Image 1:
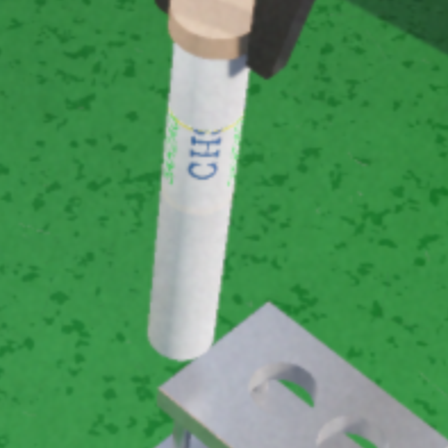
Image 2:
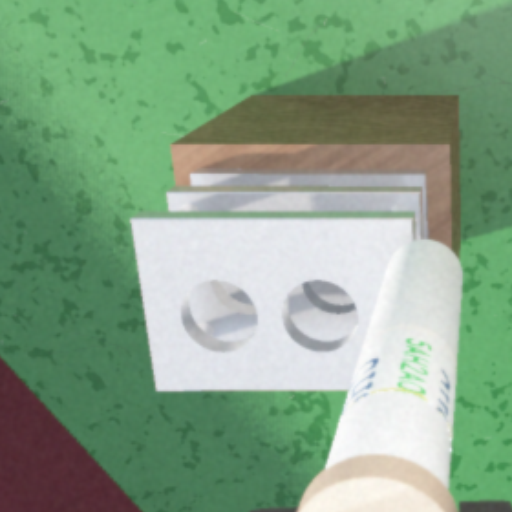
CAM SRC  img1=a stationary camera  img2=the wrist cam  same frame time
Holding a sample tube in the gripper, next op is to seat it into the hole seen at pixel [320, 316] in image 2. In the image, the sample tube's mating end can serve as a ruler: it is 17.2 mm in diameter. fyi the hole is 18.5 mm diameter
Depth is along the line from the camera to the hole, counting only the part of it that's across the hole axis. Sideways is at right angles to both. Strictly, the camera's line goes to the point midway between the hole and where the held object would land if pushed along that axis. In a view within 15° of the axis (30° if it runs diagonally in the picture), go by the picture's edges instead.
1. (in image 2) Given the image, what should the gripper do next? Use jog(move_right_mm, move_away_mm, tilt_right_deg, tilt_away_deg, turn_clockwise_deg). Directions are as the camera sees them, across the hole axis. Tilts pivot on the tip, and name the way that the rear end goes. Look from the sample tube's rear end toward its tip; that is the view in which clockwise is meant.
jog(-20.2, 21.6, 0, 0, 0)
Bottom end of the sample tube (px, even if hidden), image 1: [180, 336]
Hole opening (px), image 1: [283, 389]
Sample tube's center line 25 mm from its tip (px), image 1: [186, 276]
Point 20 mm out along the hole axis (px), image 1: [292, 343]
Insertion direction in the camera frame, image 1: [-0.01, 0.63, 0.78]
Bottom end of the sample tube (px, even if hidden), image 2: [425, 275]
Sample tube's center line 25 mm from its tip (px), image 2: [418, 309]
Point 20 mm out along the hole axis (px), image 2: [306, 345]
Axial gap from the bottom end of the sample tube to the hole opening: 0.99 cm
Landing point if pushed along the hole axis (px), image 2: [427, 263]
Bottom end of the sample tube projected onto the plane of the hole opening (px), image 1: [177, 358]

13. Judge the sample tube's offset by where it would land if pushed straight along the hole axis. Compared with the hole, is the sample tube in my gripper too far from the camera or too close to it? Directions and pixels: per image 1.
It's too far from the camera.

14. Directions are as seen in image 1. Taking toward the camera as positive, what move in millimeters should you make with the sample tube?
4.9 mm
